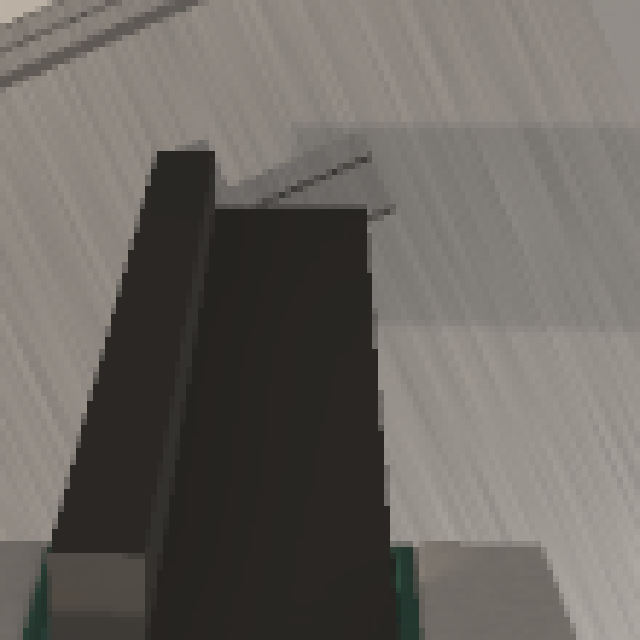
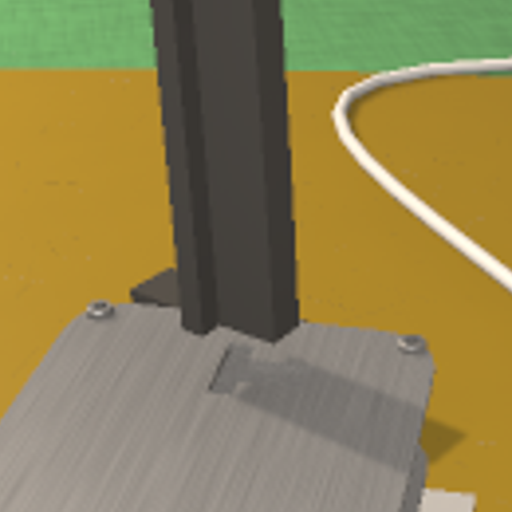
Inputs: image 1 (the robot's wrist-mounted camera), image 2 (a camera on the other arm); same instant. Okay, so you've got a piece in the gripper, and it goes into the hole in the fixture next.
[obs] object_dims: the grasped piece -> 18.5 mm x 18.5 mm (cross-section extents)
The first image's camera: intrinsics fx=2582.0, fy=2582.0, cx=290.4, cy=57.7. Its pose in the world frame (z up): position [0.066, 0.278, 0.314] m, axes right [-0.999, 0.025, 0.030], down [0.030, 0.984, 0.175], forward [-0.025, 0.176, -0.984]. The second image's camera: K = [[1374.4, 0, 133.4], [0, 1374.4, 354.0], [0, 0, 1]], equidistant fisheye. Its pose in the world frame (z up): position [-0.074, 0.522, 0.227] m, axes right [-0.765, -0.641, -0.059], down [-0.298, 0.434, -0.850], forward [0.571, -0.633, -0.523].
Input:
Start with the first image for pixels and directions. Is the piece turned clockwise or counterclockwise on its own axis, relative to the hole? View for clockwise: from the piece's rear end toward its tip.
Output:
clockwise
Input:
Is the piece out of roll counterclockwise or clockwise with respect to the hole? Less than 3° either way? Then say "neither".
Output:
clockwise
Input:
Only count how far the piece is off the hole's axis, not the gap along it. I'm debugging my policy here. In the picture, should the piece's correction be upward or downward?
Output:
Upward
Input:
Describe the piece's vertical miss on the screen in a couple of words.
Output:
Too far down
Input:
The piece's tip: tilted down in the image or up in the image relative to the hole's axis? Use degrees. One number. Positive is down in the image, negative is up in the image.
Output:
-1
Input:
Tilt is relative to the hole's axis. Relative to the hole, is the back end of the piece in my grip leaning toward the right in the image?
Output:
No
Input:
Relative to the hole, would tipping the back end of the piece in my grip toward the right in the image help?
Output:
Yes
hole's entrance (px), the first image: (286, 210)
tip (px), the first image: (261, 252)
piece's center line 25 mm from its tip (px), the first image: (254, 335)
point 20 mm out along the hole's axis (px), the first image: (292, 265)
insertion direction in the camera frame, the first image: [-0.03, -0.18, 0.98]
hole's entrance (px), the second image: (263, 372)
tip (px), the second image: (248, 322)
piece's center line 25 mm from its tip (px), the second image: (240, 206)
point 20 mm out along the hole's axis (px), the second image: (262, 284)
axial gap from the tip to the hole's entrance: 11.2 mm
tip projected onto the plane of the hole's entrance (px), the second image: (249, 370)
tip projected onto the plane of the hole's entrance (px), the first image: (259, 222)
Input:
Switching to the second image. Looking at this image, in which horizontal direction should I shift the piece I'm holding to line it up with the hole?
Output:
To the right.
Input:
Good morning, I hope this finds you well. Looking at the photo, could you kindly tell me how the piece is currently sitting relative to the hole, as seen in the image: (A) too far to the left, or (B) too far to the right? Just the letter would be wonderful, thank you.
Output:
A
